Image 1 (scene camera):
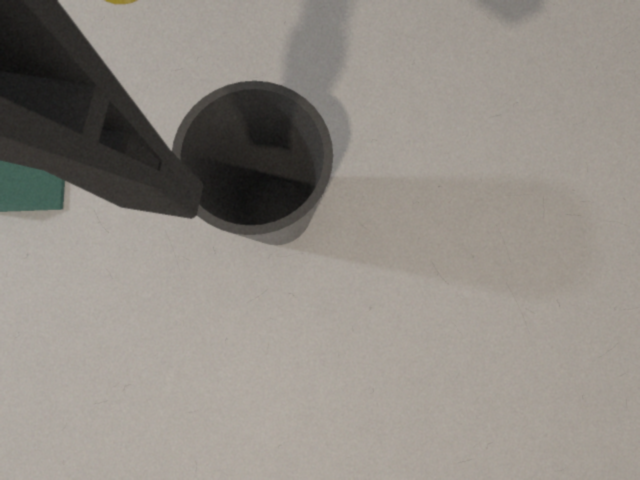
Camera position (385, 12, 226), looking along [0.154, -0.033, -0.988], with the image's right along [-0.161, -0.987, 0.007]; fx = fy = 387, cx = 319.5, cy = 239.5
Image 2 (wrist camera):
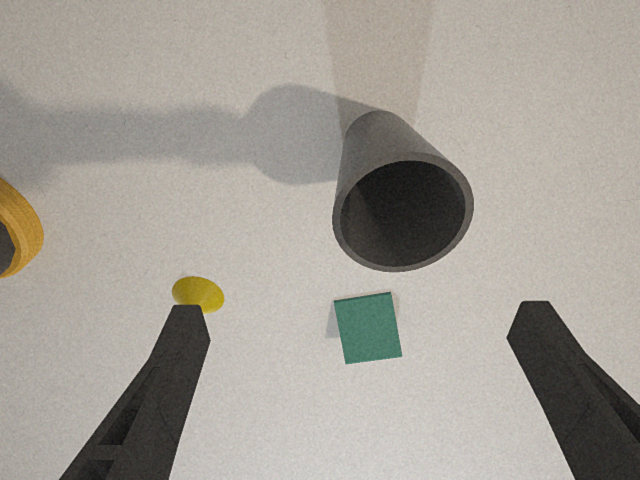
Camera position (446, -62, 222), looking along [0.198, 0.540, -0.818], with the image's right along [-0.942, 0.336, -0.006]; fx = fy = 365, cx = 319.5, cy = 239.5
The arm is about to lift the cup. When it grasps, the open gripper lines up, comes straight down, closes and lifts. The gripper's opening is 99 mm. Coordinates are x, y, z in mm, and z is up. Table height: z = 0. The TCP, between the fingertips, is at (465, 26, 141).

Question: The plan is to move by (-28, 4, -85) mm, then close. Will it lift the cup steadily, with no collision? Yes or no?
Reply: Yes

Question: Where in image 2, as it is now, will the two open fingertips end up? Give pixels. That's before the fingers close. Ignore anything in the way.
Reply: (302, 187) and (499, 184)

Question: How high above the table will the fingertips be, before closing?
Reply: 56 mm

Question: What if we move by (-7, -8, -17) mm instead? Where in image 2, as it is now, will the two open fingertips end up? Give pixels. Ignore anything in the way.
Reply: (224, 267) and (511, 263)

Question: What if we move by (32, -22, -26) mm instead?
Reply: (118, 250) and (386, 247)

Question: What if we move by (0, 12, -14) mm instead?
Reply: (231, 314) and (497, 312)

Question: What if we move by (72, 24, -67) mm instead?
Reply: (145, 288) and (325, 286)

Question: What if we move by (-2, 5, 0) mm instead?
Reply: (220, 332) and (519, 329)

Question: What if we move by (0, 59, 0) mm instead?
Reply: (278, 415) and (519, 414)
